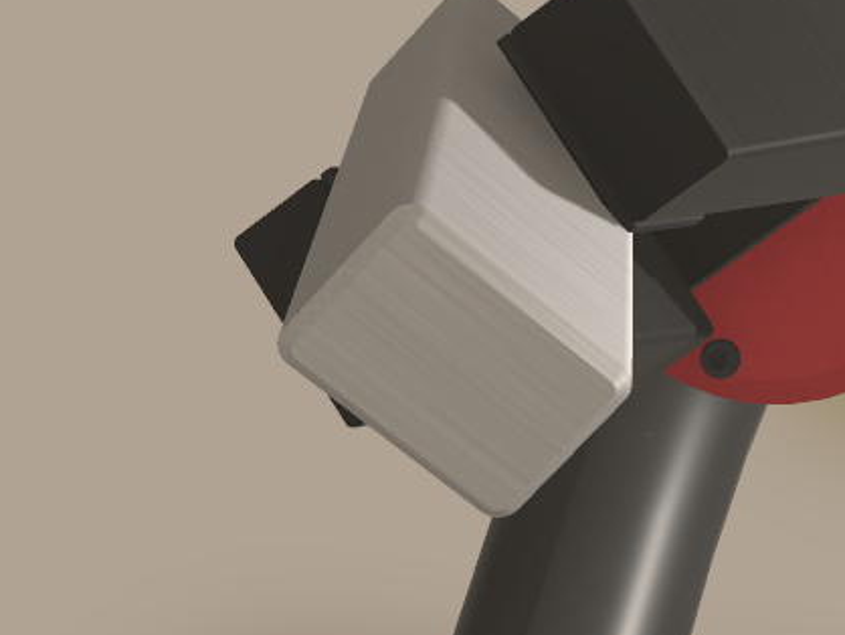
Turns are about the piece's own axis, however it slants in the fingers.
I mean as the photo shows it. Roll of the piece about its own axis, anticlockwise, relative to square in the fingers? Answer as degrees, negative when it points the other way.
+10
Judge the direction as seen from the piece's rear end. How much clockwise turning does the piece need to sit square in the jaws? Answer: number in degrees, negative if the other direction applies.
-10
